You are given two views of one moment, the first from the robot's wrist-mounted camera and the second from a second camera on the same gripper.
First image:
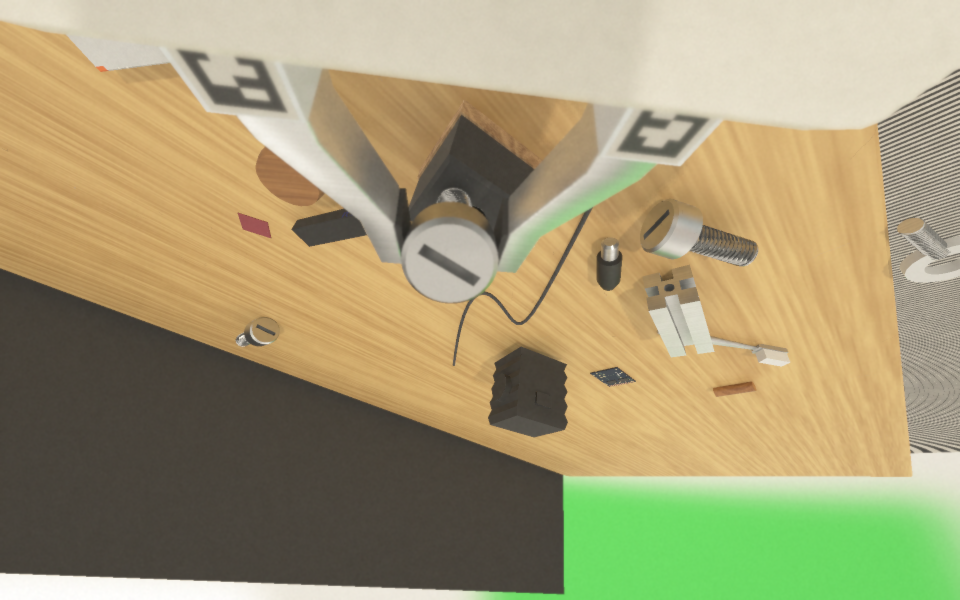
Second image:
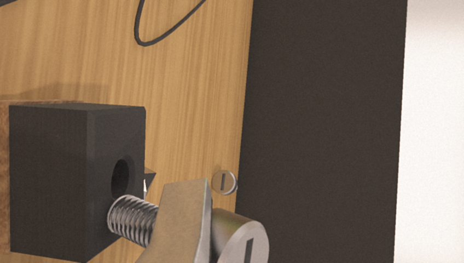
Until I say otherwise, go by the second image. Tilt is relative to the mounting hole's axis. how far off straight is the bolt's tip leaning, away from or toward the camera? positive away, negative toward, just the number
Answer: +21°
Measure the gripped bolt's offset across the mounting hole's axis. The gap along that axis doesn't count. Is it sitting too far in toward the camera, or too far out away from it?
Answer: Too far in toward the camera
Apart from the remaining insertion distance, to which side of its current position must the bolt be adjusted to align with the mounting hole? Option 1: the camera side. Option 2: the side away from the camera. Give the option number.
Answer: 2
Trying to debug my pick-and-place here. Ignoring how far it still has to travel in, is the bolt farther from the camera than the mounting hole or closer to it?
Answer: Closer
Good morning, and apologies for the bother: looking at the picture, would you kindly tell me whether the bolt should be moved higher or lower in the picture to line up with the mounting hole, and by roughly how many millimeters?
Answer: Higher, by 13.2 mm
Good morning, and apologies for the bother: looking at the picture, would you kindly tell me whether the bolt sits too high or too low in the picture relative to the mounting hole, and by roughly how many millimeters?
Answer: Too low, by 13.2 mm
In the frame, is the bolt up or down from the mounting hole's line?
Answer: It's down from the line in the frame.
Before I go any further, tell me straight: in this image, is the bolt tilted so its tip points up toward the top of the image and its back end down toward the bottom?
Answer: Yes
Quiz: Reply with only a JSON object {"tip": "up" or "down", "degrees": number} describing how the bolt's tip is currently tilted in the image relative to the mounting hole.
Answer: {"tip": "up", "degrees": 11}
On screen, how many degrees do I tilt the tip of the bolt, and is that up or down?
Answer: 11°, down
